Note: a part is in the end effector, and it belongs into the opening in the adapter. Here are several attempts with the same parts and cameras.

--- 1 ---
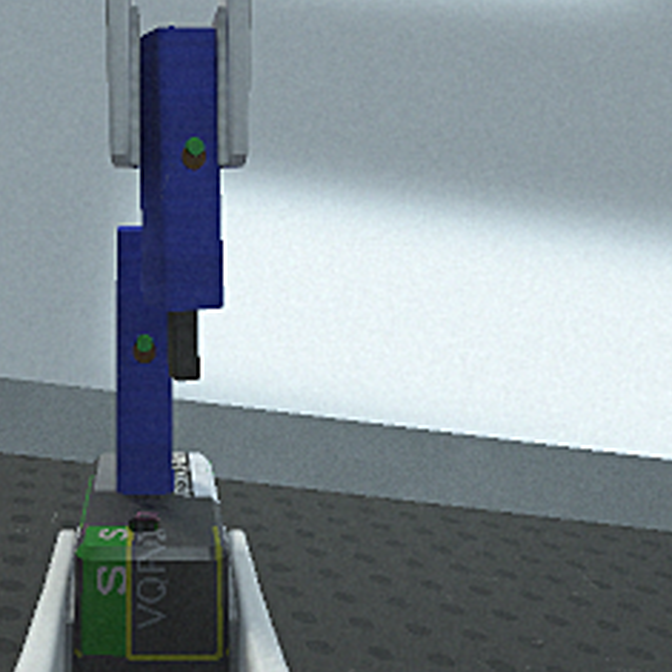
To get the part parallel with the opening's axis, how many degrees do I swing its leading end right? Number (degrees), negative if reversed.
-1

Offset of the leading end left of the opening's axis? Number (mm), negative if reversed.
-5.7

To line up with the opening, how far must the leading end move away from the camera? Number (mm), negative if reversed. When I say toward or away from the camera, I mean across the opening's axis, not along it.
0.3

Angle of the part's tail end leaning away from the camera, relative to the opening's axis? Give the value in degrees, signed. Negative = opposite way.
0

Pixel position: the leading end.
[184, 377]

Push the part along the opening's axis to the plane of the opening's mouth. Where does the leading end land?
[184, 525]

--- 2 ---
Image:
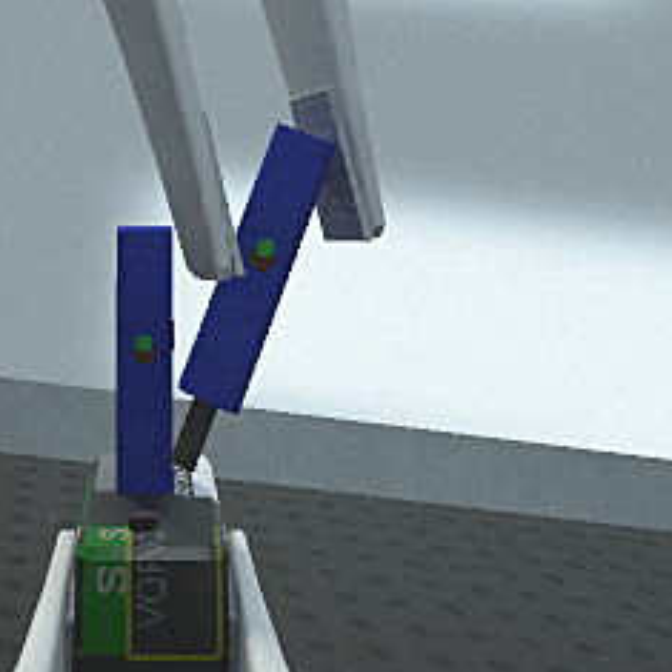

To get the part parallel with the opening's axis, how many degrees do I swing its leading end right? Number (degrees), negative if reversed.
22

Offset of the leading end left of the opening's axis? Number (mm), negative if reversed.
-5.5

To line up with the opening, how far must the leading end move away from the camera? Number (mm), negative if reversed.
-1.1

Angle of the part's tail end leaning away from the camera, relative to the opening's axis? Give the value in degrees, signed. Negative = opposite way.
0

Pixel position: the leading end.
[182, 463]

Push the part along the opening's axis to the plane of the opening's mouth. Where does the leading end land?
[183, 521]

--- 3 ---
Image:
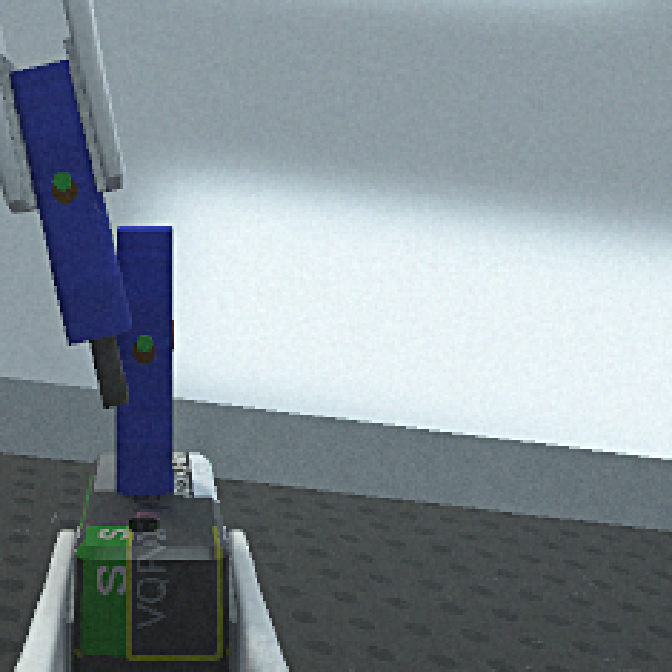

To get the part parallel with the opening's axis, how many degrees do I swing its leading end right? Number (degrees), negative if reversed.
-14

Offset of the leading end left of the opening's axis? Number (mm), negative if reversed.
3.9

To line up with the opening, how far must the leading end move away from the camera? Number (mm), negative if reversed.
-2.2

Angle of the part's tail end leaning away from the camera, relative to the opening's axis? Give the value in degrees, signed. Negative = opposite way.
1

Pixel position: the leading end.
[116, 402]

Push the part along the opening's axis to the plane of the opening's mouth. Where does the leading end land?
[115, 519]

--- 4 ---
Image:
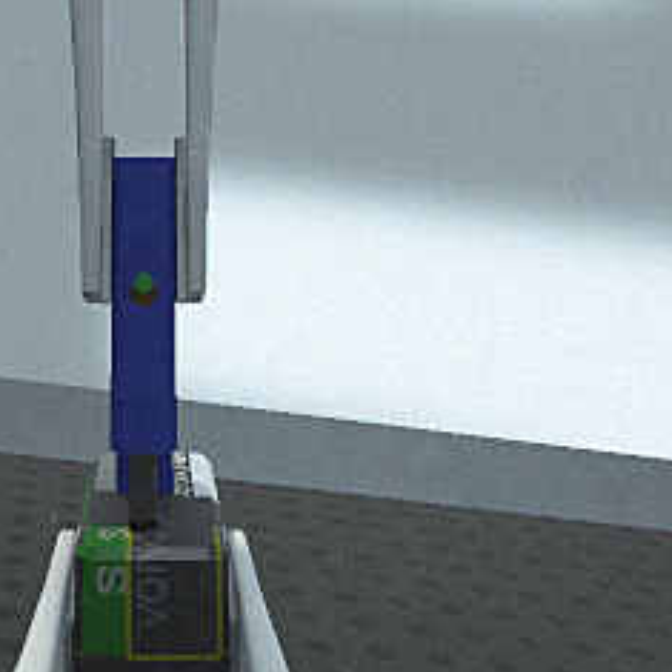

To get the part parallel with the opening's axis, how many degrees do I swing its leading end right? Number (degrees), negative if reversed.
0

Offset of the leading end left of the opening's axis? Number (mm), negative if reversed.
0.0

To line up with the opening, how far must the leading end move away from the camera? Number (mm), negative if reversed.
0.0

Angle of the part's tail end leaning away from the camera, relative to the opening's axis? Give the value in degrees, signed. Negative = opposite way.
0

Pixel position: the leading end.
[143, 515]

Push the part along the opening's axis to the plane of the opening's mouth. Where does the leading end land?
[143, 524]

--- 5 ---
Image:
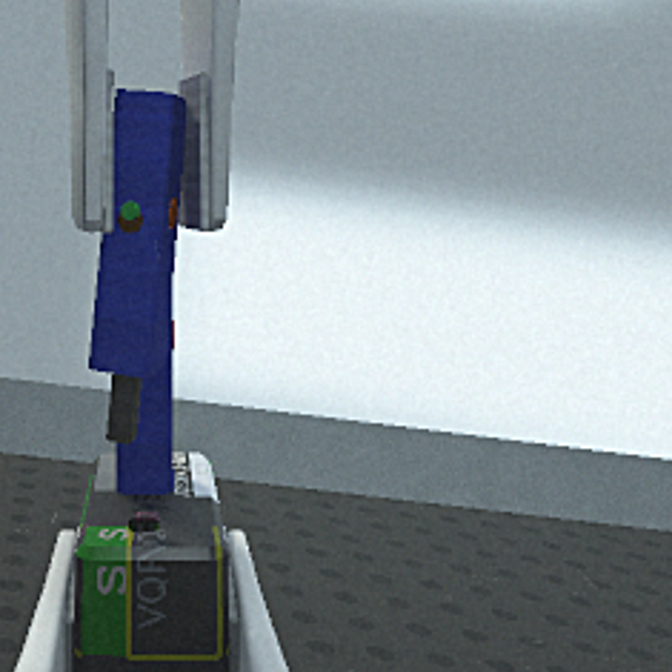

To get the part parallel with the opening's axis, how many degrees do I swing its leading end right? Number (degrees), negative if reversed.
5

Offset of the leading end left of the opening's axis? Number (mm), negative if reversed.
3.2

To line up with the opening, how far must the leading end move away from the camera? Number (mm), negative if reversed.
-2.2

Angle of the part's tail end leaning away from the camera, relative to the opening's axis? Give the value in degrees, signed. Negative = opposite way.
0

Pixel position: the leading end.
[121, 438]

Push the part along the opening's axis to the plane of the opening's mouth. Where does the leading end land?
[120, 519]

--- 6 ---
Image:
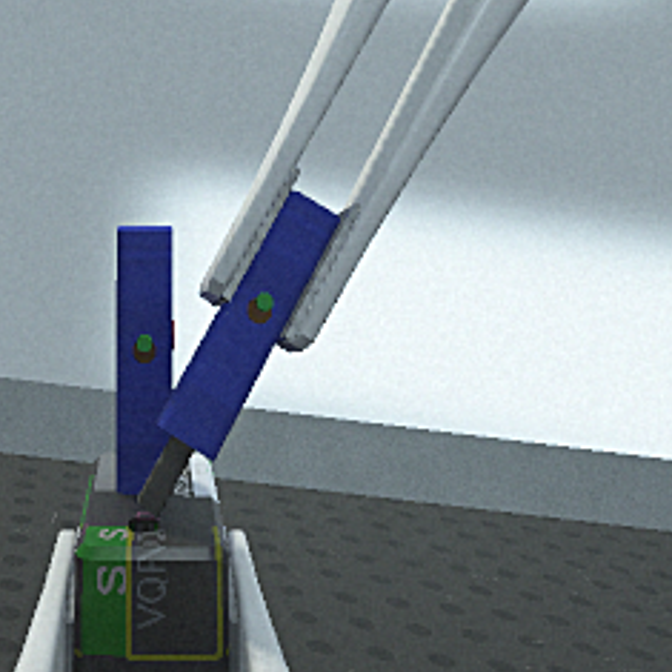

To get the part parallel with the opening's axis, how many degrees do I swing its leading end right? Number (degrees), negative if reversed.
31

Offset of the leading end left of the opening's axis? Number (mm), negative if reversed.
-0.5

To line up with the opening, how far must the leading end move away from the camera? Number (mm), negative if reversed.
-2.0

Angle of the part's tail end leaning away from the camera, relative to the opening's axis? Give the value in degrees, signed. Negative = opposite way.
14

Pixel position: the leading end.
[147, 508]

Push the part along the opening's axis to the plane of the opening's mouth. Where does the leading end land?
[147, 519]

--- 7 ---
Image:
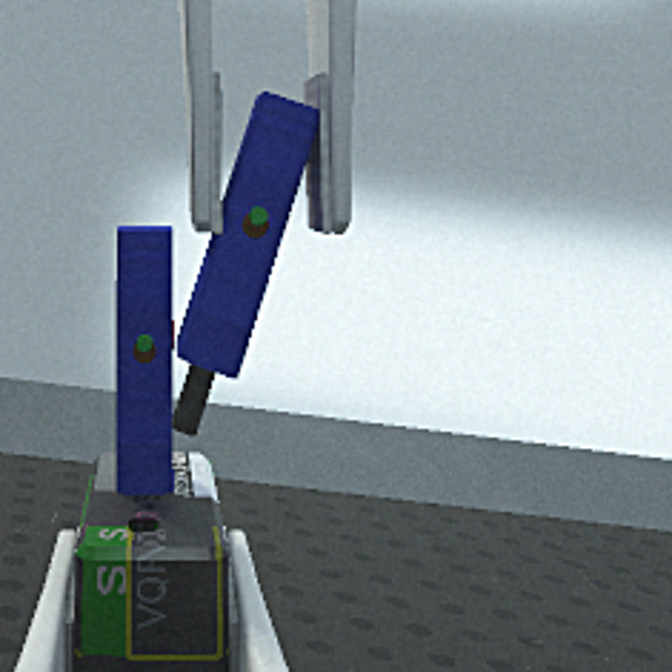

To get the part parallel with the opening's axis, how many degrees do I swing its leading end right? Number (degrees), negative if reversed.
19

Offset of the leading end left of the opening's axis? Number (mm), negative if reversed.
-5.7

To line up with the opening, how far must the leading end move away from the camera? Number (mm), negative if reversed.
-2.7

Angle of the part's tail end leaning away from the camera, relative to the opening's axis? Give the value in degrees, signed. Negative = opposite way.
-1

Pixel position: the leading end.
[183, 428]

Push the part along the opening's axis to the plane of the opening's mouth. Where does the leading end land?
[183, 517]

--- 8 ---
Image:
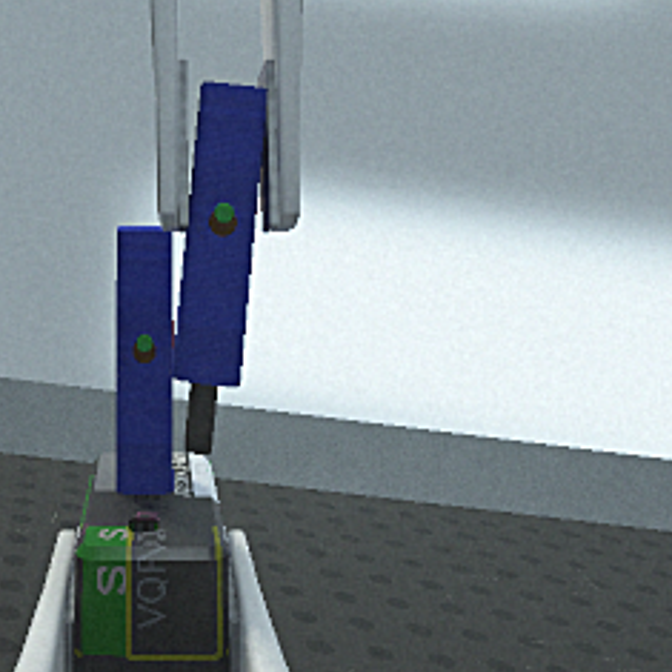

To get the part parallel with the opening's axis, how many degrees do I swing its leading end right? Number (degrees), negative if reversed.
6

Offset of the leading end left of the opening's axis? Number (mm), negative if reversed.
-7.5

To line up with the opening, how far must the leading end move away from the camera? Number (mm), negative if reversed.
4.7

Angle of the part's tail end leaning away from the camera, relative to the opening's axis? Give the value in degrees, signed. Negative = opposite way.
-2

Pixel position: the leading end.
[197, 448]

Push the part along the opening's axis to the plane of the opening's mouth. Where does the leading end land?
[198, 537]
